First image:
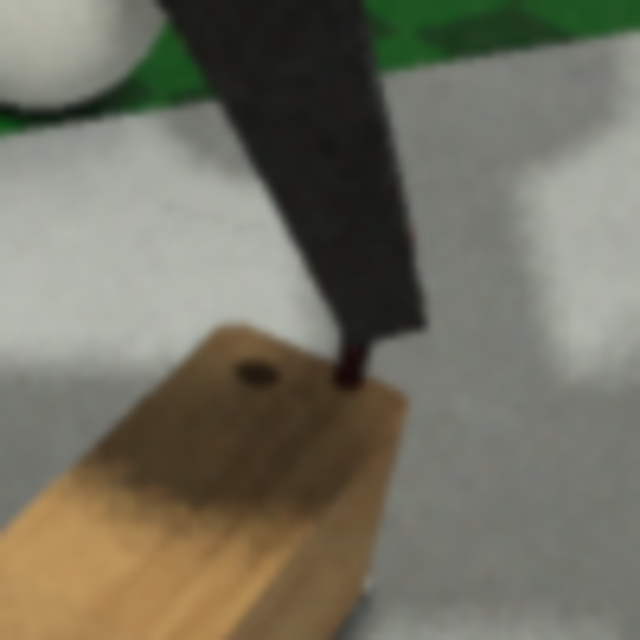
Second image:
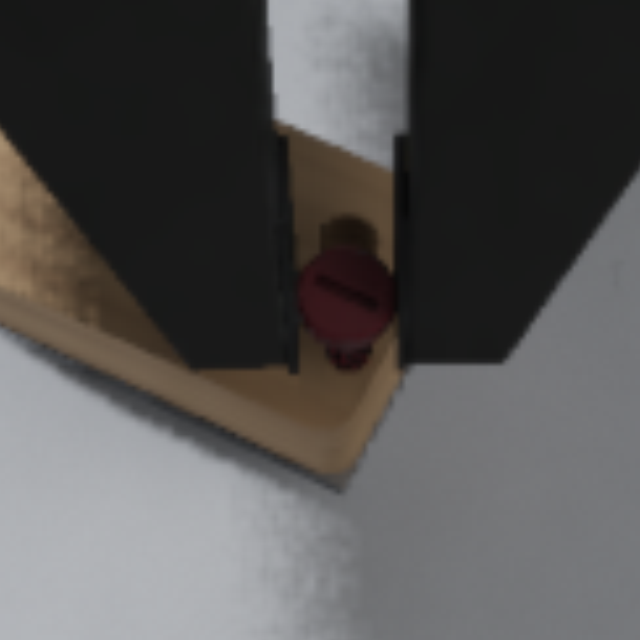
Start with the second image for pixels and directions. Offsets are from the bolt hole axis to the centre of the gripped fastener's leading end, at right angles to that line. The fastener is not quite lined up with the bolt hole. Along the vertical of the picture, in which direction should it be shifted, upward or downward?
Upward

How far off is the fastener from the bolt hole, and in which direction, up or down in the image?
10.5 mm down
